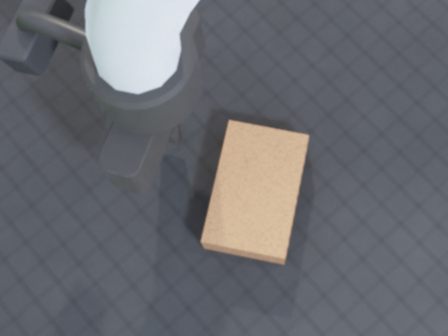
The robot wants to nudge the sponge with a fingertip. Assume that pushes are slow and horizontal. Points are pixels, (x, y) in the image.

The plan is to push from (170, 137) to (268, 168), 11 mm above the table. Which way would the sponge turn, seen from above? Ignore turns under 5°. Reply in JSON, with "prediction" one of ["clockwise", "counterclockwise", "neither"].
{"prediction": "clockwise"}
